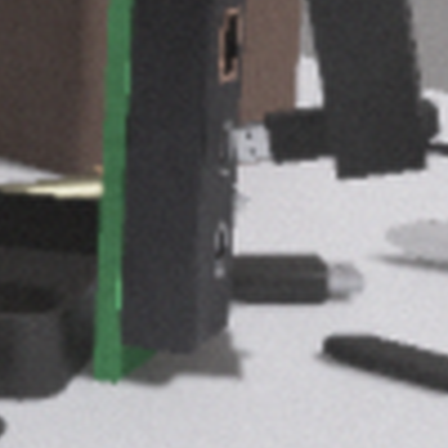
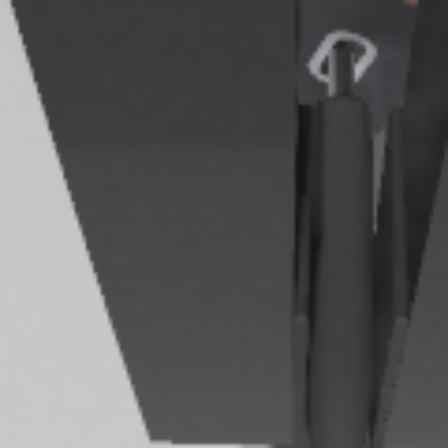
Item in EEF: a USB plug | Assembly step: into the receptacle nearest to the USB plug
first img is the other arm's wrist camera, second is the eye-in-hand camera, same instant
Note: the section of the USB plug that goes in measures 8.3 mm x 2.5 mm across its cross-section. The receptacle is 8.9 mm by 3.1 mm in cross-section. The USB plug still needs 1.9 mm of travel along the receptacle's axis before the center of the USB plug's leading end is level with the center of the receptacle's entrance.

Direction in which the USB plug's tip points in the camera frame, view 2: [0.03, -0.92, 0.40]
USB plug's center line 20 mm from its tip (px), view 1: (333, 131)
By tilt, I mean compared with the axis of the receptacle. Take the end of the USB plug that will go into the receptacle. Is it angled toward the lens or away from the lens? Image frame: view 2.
Away from the lens
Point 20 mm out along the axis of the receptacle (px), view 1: (320, 158)
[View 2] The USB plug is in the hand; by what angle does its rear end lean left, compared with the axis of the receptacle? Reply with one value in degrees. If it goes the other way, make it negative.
-13.2
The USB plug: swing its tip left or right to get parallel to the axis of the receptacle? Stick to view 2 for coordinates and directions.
Right
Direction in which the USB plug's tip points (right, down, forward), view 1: [-0.99, 0.13, 0.10]
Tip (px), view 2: (340, 70)
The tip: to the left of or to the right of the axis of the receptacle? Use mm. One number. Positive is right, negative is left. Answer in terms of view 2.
+0.2
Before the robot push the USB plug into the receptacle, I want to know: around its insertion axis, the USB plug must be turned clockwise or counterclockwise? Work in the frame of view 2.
Clockwise
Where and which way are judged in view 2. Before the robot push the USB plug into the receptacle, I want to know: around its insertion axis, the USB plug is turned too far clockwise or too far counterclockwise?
Too far counterclockwise
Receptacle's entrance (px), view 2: (341, 59)
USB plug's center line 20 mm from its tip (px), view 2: (340, 245)
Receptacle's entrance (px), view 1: (225, 147)
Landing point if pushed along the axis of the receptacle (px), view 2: (345, 54)
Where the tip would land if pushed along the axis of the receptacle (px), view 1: (226, 142)
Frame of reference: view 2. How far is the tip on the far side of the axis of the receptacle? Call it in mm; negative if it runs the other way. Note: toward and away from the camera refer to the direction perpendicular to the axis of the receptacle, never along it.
-1.1
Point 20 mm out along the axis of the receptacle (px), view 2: (288, 235)
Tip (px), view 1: (235, 143)
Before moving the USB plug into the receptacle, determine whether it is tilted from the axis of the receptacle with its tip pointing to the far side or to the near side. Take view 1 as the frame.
Near side
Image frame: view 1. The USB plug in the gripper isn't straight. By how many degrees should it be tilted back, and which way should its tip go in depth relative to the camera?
9.3°, tip away from the camera
